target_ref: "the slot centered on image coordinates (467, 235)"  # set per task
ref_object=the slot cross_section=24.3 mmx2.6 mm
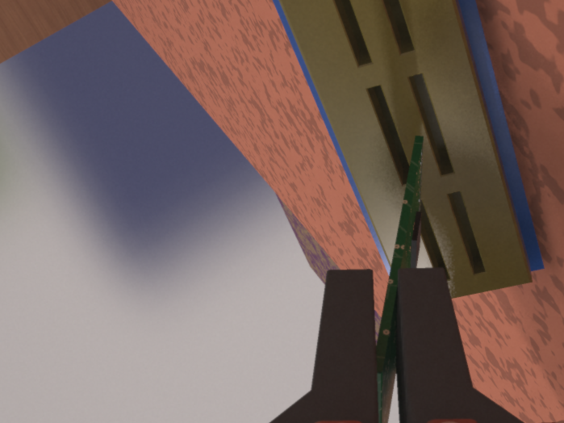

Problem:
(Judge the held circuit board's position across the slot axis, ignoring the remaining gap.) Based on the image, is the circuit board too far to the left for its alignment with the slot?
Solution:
Yes
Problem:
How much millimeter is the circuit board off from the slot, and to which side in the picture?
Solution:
9.6 mm to the left
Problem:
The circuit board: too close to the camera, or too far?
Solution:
Too close
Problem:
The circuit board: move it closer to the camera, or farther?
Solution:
Farther
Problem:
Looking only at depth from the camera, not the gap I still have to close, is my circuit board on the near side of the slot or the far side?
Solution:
It's on the near side.
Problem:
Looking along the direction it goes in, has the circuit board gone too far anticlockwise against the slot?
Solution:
No
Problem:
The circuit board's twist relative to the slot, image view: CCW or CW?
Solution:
CW
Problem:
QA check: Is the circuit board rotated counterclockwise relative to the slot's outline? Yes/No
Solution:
No
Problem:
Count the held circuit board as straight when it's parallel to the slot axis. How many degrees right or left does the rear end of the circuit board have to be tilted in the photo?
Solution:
7° right.
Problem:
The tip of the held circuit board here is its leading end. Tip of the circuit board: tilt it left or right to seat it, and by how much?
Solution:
Left by 7°
